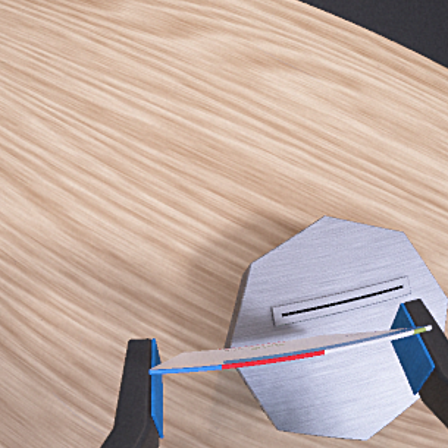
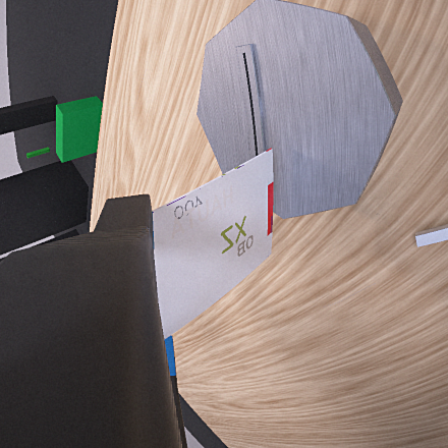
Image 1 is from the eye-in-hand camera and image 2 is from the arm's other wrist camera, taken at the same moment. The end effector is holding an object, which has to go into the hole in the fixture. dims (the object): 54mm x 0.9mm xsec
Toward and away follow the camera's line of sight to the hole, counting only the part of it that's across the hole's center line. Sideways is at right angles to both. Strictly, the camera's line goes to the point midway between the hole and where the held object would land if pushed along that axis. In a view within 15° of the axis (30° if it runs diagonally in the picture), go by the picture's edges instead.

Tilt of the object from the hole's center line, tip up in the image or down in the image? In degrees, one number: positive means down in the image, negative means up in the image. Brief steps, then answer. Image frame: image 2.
Tip at (272, 205)
50 mm back along its center line: (192, 264)
If it were straight, that would be at (194, 263)
The difference has a component of 1.3 px down in the image
At about 2.79 px/mm, that's 1.3 / 2.79 = 0.5 mm
Its rear end leans asin(0.5 / 50) = 1° that way, so its tip points up in the image
So: -1

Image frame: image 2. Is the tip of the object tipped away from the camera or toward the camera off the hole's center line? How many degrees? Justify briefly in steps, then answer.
Tip at (272, 205)
50 mm back along its center line: (192, 264)
If it were straight, that would be at (194, 263)
The difference has a component of 2.1 px away from the camera
At about 1.62 px/mm, that's 2.1 / 1.62 = 1.3 mm
Its rear end leans asin(1.3 / 50) = 1° that way, so its tip points toward the camera
So: Toward, 1°

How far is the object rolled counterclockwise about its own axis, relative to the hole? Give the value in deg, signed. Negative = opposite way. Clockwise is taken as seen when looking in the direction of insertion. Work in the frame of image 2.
-3

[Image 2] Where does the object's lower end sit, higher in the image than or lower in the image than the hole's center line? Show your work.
Tip at (272, 205), hole at (252, 114)
Gap along the axis ≈ 4.6 mm
Pushed straight in, it lands at (277, 201)
Its miss has a component of 88.9 px down in the image
Scale that way ≈ 2.23 px/mm
Offset = 88.9 / 2.23 = 39.9 mm
So: Lower
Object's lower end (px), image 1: (254, 346)
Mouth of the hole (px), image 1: (345, 301)
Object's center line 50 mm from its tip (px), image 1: (272, 350)
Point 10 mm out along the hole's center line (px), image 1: (354, 299)
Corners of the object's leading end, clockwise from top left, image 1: (186, 352), (320, 335), (320, 337), (186, 354)
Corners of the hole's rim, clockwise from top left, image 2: (243, 55), (245, 54), (259, 170), (256, 170)
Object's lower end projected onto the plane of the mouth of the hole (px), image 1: (253, 346)
